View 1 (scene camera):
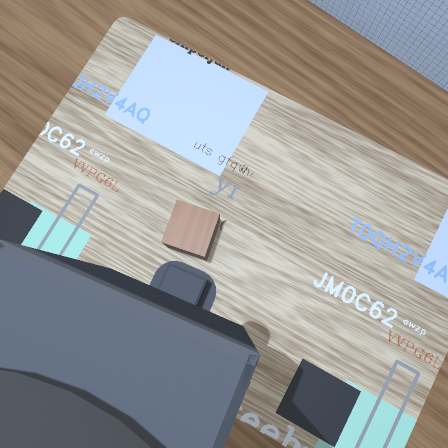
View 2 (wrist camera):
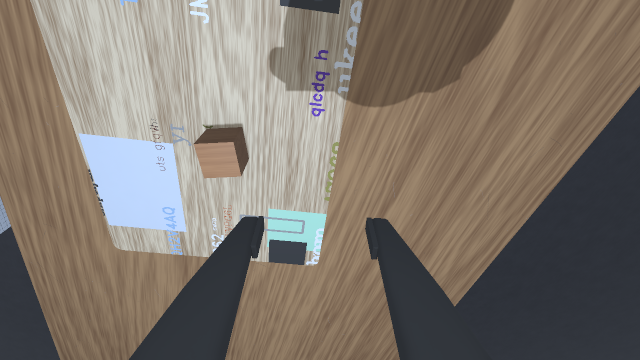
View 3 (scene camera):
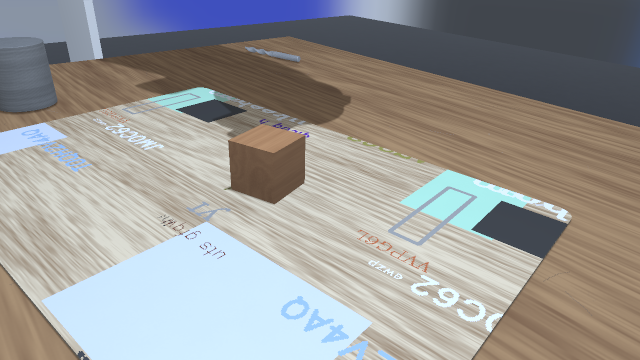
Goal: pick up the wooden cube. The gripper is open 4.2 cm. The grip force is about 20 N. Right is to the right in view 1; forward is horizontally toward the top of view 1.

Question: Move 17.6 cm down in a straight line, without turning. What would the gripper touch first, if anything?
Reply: The table
